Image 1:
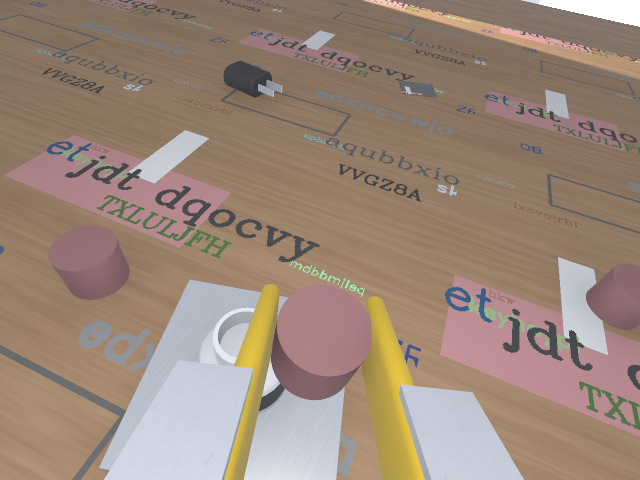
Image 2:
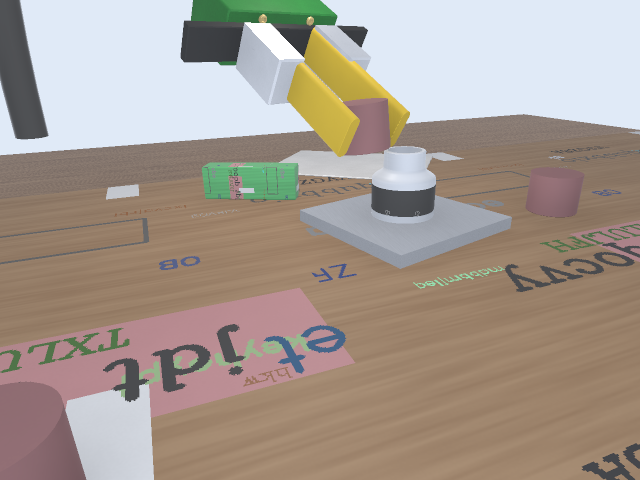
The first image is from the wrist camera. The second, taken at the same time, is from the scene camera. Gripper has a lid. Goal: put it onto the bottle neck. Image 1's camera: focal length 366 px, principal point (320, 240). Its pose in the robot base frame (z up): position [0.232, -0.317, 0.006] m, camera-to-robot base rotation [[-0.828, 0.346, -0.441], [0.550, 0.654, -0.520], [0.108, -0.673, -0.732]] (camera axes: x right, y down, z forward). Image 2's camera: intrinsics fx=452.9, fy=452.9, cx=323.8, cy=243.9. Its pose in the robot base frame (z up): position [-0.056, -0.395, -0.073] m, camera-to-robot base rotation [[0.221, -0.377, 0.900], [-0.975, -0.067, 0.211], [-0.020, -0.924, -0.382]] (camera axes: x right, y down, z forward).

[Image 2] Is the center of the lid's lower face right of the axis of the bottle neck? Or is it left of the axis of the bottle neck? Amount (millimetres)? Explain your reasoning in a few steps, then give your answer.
Leading end at (362, 149), bottle neck at (405, 149)
Gap along the axis ≈ 3.0 mm
Pushed straight on, it lands at (362, 154)
Its miss has a component of 42.3 px left
Scale that way ≈ 1.8 px/mm
Offset = 42.3 / 1.8 = 23.5 mm
Answer: 23.5 mm left
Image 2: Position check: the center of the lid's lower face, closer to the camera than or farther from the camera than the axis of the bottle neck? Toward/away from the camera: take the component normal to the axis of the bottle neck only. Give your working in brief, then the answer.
Image 2: leading end at (362, 149), bottle neck at (405, 149)
Image 1: leading end at (312, 356), bottle neck at (244, 333)
Let g be the gap along the axis, d the offset away from image 2's camera, and s the offset to the right in image 2
s ≈ -23.4 mm
In image 2 it looks 0.1 mm out along the axis: 0.98 g + 0.19 d + 0.01 s = 0.1
In image 1 it looks 23.4 mm across the axis (right is positive): -0.89 d - 0.45 s = 23.4
Solving: g = 3.1 mm, d = -14.5 mm
Answer: Closer
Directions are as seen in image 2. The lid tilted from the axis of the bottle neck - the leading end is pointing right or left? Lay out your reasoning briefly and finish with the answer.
Leading end at (362, 149)
20 mm back along its center line: (359, 111)
If it were straight, that would be at (363, 111)
The difference has a component of 3.7 px left
At about 1.9 px/mm, that's 3.7 / 1.9 = 1.9 mm
Its tail end leans asin(1.9 / 20) = 5° that way, so its leading end points right
Answer: Right
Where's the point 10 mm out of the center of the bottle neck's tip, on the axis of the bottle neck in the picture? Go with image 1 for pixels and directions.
(243, 320)
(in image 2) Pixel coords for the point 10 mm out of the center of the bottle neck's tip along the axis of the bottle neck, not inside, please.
(405, 131)
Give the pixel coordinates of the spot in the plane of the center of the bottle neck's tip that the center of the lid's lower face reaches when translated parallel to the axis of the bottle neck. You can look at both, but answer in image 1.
(312, 359)
